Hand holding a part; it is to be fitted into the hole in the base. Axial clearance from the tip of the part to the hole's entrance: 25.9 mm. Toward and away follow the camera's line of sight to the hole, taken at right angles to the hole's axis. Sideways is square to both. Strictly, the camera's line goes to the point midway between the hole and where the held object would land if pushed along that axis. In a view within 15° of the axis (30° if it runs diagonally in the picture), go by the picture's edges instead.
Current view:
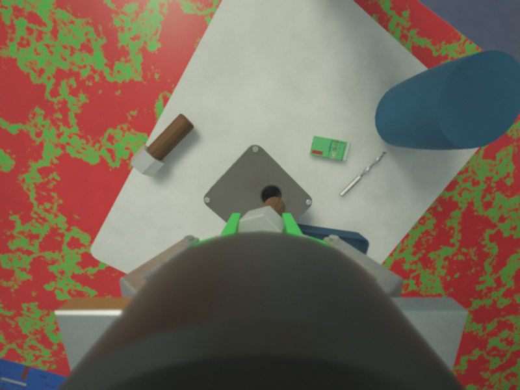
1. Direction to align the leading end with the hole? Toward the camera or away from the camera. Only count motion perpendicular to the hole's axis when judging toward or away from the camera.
toward
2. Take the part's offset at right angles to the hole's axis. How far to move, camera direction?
3.4 mm toward the camera.
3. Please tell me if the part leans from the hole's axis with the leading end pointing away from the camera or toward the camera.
away
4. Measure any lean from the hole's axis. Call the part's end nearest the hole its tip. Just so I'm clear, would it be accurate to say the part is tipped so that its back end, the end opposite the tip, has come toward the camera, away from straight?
Yes
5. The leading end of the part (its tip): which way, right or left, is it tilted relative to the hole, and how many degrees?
Right, 12°
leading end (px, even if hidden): (274,207)
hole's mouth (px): (271,196)
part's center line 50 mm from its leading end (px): (265,224)
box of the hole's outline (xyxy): [261, 186, 281, 206]
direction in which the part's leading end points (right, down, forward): [0.19, -0.19, 0.96]
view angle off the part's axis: 15°
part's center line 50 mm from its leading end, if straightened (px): (283,228)
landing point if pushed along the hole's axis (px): (271,199)
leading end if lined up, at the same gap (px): (275,203)
